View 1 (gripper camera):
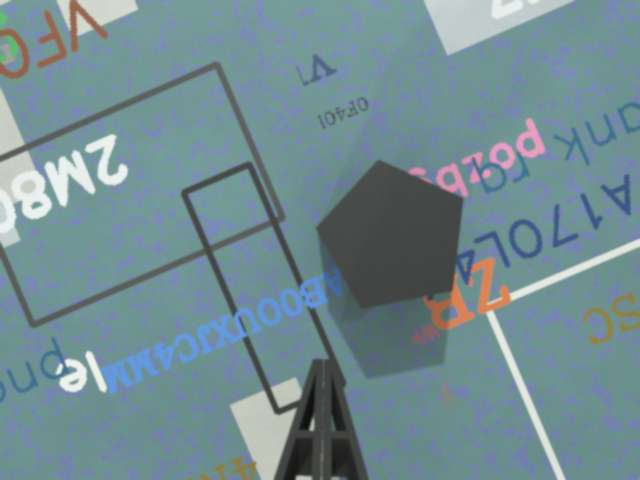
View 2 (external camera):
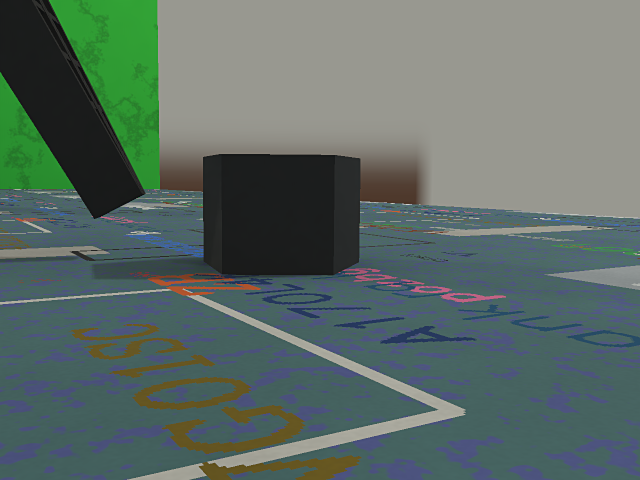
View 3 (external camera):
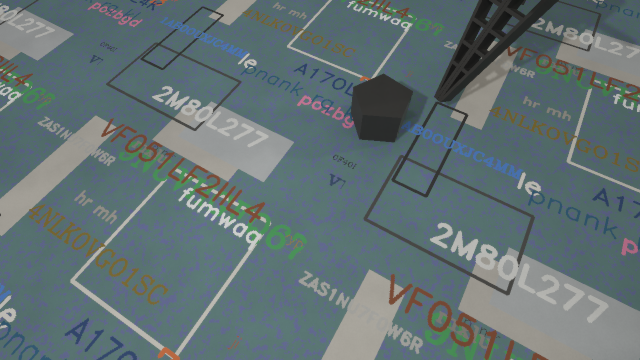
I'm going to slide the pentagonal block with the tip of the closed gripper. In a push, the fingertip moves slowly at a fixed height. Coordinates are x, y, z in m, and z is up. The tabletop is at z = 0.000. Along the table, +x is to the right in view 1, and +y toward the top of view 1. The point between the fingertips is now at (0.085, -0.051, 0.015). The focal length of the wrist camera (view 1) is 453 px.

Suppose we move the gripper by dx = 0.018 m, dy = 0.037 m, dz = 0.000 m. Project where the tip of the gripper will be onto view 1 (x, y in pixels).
(377, 265)

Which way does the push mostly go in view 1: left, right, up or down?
up

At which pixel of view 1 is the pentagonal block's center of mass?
(387, 237)

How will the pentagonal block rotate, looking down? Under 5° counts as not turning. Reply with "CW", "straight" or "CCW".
straight
